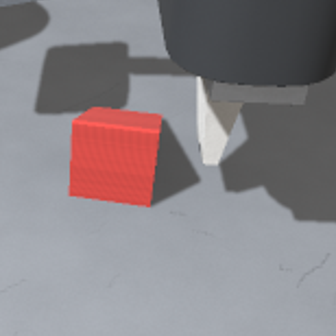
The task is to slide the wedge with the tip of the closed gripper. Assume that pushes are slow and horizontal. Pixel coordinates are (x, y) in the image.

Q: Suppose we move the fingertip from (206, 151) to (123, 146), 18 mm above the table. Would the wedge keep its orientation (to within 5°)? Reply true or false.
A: false
